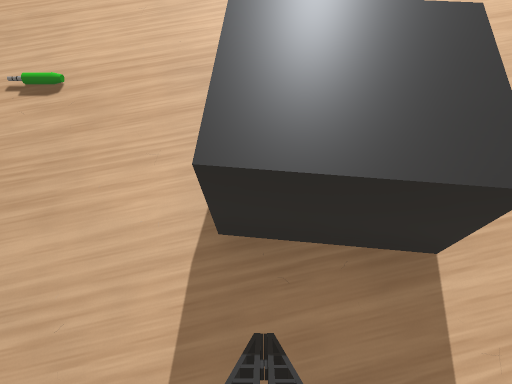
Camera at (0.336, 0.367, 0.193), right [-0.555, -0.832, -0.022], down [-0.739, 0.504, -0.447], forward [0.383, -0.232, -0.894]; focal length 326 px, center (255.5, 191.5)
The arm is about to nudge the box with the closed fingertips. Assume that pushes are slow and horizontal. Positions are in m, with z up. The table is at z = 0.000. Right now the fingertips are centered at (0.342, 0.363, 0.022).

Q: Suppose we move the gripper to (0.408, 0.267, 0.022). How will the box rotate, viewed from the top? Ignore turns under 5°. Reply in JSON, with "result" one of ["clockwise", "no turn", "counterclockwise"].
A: {"result": "no turn"}

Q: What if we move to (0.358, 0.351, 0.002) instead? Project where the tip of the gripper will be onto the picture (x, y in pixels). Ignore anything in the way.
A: (265, 301)
